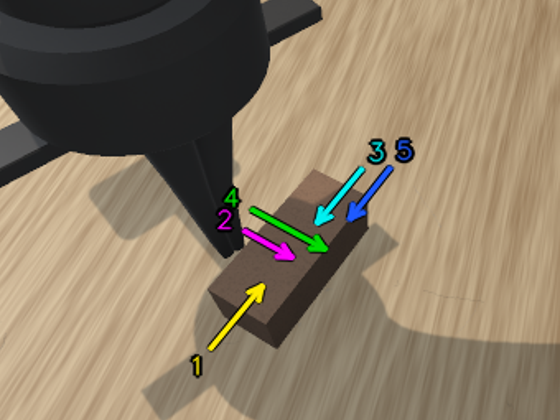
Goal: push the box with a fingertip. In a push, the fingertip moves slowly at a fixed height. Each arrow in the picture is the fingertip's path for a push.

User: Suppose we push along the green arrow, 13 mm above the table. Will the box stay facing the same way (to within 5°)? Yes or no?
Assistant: No
